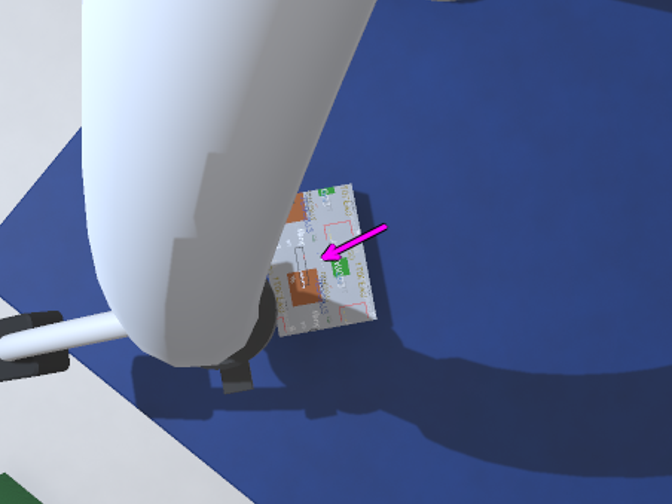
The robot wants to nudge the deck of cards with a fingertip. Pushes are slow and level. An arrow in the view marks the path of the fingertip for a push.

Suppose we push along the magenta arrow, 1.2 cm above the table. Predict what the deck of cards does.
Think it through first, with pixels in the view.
The push goes from [384, 226] to [324, 257].
In the view, it goes mostly left.
The center of mass is at [315, 261].
The push's line passes through the center of mass.
Pushing left, through the center of mass, slides it with almost no turn.
Answer: It slides along with almost no turn.
